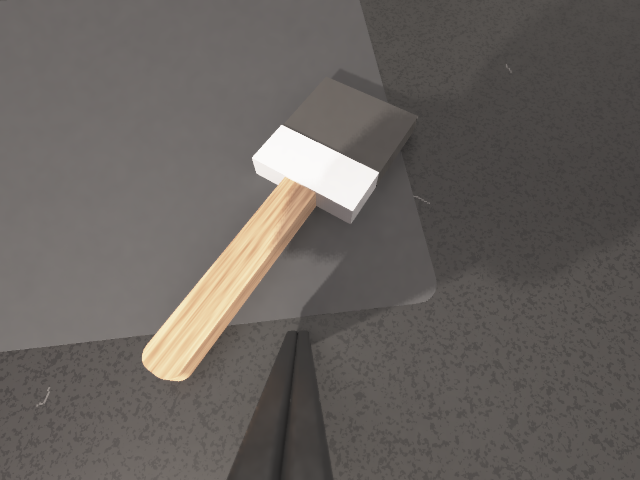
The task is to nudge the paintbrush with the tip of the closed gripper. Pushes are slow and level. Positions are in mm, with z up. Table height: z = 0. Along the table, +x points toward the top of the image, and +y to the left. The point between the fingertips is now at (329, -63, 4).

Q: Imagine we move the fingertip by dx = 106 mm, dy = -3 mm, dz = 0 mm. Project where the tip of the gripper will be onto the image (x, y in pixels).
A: (309, 142)

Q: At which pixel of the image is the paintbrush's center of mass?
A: (306, 183)

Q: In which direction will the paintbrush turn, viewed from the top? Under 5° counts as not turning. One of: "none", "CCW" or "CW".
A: none
